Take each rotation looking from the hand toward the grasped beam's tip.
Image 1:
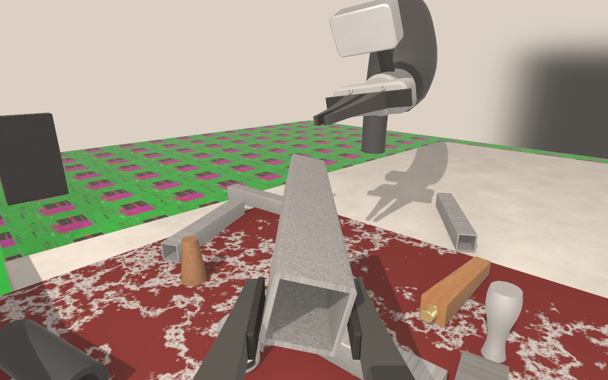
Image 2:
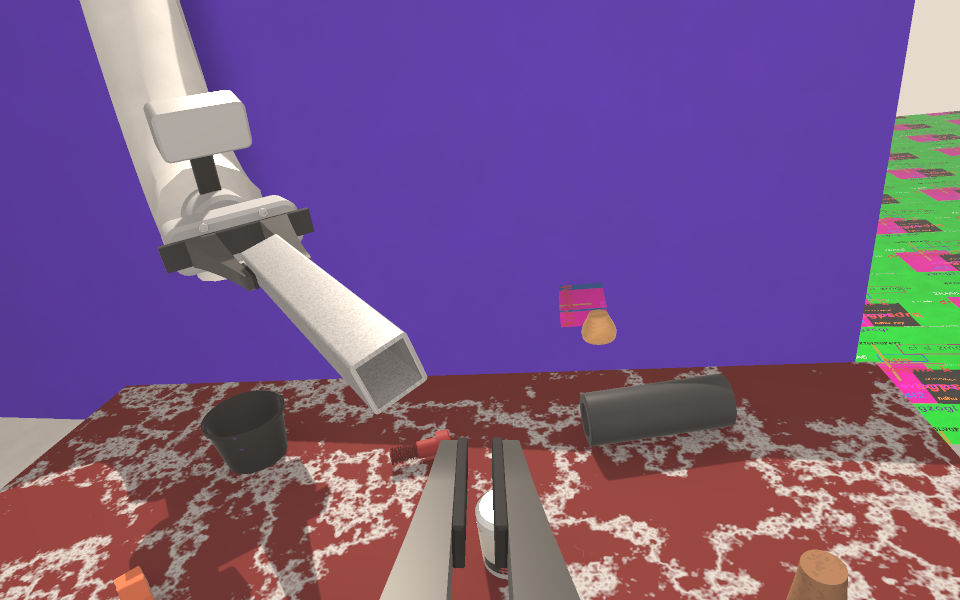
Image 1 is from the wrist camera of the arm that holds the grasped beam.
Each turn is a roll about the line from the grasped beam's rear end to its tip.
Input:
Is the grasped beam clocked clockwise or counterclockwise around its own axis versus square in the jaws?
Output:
clockwise

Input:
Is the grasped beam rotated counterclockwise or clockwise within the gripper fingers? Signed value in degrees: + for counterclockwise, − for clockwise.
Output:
-13
